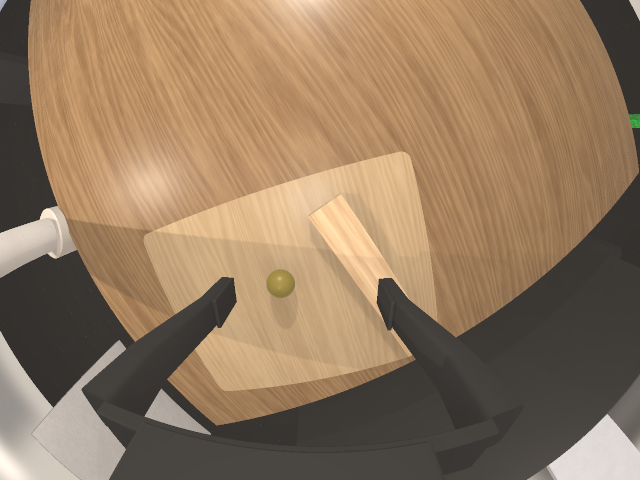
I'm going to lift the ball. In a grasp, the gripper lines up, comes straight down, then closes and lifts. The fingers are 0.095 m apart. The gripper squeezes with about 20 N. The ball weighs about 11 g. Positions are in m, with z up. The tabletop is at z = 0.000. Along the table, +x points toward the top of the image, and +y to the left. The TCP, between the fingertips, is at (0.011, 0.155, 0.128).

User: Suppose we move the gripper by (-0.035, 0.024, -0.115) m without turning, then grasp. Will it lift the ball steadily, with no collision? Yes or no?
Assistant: Yes
